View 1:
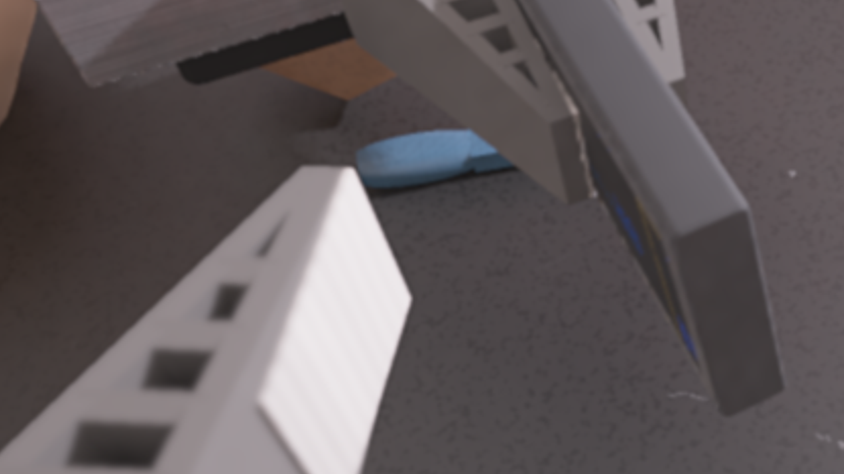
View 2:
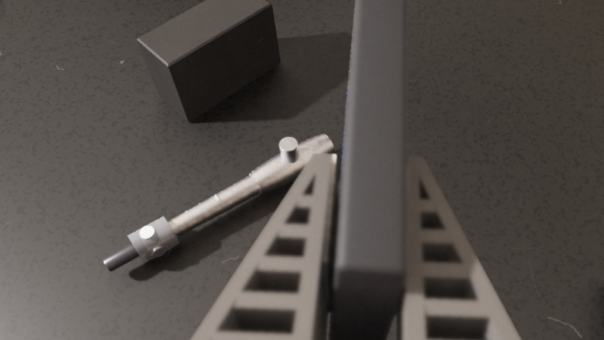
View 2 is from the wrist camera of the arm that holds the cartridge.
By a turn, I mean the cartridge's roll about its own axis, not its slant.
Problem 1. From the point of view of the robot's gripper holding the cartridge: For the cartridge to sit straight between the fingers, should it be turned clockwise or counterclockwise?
Counterclockwise

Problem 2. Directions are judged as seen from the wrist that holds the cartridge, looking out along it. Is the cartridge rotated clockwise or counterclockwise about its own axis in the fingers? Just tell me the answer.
Clockwise

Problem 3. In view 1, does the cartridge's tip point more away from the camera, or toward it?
Toward
